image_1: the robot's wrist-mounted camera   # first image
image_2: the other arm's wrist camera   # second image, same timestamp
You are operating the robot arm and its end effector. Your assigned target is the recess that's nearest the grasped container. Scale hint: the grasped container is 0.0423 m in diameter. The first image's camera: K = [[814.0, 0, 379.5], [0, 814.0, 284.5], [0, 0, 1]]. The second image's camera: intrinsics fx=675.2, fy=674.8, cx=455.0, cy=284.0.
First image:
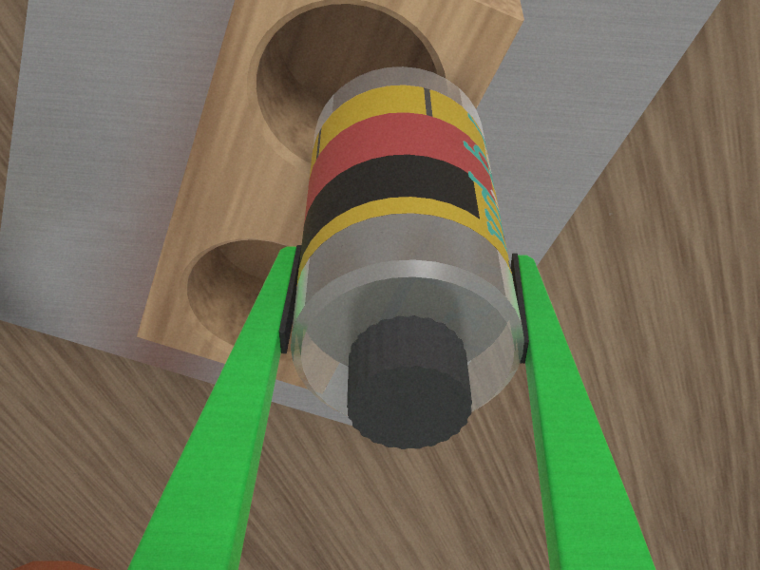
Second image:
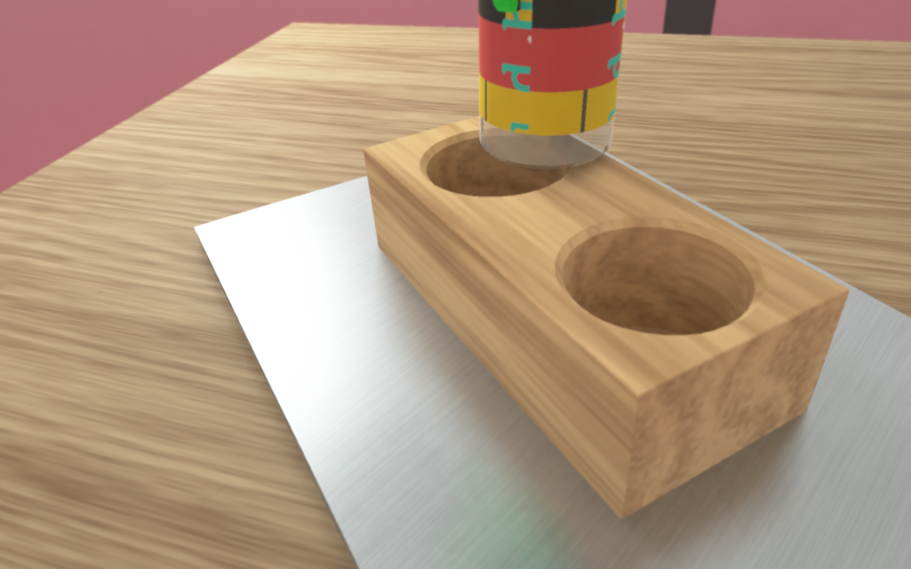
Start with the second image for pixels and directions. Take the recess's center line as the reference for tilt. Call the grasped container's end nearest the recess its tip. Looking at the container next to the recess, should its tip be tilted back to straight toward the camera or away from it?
Its tip should be tilted back away from the camera.
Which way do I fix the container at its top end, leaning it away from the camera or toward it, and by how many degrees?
Toward the camera, 2°
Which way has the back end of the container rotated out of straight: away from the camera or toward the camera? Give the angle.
Away from the camera, 2°
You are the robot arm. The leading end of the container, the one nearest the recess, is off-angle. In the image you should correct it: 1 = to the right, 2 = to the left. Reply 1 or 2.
1
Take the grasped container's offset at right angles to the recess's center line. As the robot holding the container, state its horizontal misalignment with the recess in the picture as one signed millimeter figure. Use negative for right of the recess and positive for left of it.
-16 mm
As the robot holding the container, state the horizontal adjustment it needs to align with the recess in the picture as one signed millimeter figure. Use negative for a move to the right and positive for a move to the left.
+16 mm
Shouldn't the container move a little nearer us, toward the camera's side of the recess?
Yes
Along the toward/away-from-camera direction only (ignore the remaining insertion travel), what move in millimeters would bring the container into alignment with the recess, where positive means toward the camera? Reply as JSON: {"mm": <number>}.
{"mm": 5}
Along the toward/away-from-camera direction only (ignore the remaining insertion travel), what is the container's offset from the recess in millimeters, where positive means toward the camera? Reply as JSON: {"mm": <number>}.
{"mm": -5}
